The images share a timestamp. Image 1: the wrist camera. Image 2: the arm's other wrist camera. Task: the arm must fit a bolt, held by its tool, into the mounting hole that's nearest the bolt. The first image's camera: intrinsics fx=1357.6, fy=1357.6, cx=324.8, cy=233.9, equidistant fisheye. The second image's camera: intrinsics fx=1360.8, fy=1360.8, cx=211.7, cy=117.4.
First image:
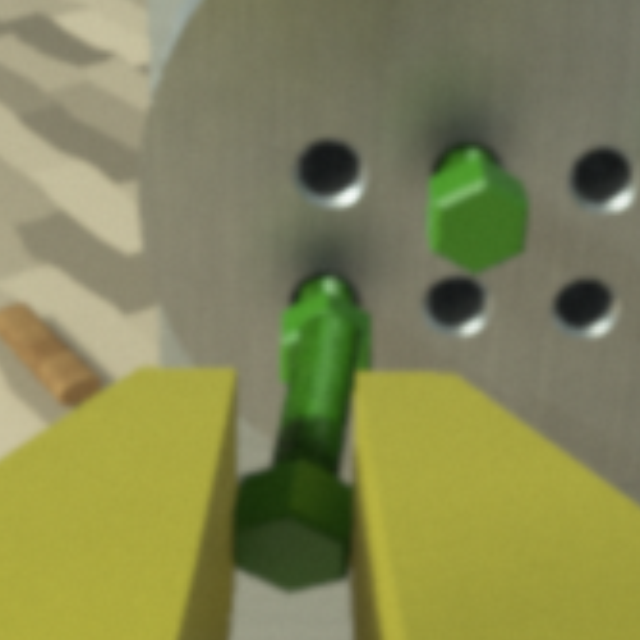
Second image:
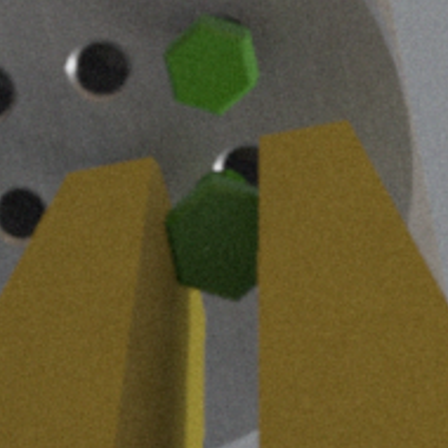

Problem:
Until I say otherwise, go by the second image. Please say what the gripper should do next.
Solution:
Tilt the bolt's tail end 3 degrees left and 11 degrees away from the camera, pivoting on its tip. Move the bolt 1.9 mm right and 3.7 mm away from the camera. Then push it straight in.
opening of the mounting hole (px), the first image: [329, 172]
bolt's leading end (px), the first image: [331, 332]
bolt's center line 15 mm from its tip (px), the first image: [303, 478]
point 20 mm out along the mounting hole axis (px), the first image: [332, 292]
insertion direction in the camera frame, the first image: [-0.01, -0.48, 0.88]
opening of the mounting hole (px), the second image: [247, 173]
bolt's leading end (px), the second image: [221, 196]
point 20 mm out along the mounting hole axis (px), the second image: [231, 244]
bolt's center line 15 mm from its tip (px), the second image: [223, 226]
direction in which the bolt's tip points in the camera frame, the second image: [0.00, -0.09, 1.00]
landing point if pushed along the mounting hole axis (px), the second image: [237, 134]
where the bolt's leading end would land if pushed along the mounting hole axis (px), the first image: [329, 215]

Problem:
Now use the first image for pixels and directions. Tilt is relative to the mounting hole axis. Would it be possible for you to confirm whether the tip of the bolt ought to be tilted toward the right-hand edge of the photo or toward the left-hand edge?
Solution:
It ought to be tilted toward the left-hand edge.
